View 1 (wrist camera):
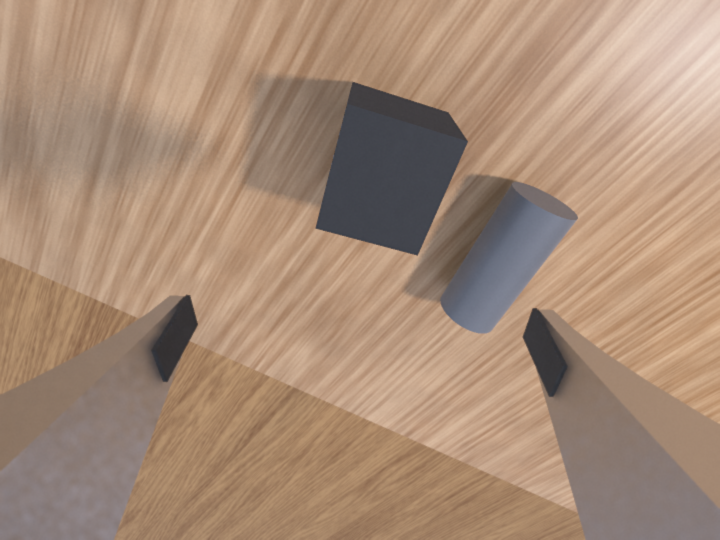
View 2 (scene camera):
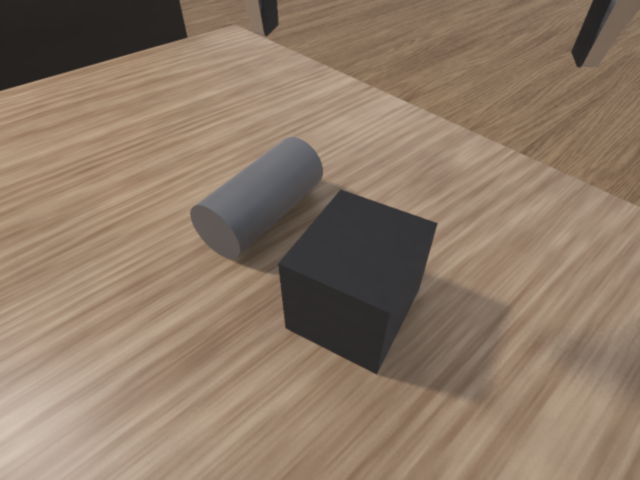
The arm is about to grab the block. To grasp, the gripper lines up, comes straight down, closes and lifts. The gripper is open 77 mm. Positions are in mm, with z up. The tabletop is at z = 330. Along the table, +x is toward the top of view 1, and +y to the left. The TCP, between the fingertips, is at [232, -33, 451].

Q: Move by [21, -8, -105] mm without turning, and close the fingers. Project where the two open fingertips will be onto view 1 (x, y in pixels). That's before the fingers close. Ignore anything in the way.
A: [294, 111] and [477, 117]

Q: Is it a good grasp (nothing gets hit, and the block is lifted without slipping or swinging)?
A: Yes

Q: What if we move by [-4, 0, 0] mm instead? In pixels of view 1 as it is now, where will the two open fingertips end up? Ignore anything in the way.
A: [198, 321] and [523, 334]

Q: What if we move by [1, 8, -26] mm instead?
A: [198, 247] and [468, 257]

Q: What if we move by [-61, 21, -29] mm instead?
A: [205, 384] and [408, 392]

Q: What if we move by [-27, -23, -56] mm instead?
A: [322, 272] and [522, 279]

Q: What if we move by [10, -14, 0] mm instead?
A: [247, 276] and [602, 289]

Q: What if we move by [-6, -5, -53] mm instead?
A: [269, 225] and [489, 233]

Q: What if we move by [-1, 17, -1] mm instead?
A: [124, 311] and [450, 323]

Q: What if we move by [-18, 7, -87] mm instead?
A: [262, 212] and [438, 218]
